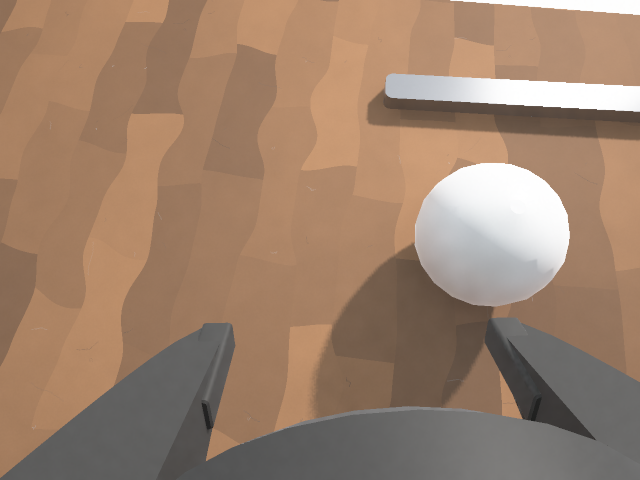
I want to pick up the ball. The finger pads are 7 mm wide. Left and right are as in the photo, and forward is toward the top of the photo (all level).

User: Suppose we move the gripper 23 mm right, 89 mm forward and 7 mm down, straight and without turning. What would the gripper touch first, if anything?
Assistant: Nothing

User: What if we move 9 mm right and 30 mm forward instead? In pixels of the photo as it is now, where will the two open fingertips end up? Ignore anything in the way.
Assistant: [268, 239] and [502, 235]

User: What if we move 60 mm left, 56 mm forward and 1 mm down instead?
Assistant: [70, 167] and [286, 162]

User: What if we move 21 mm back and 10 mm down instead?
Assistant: [236, 409] and [482, 405]

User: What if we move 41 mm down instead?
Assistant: [256, 345] and [447, 342]
